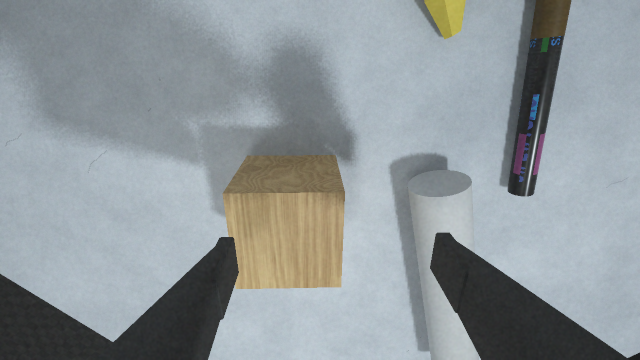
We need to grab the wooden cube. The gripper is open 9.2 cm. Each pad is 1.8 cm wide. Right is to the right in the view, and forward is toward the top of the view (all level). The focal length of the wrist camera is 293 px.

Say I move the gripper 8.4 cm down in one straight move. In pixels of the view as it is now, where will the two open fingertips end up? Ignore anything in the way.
(263, 183) and (388, 181)

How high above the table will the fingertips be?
-0.4 cm

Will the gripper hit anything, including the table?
Yes

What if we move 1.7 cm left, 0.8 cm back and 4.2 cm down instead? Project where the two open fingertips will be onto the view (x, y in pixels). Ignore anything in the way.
(225, 224) and (376, 220)

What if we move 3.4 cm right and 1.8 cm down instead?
(309, 232) and (482, 229)
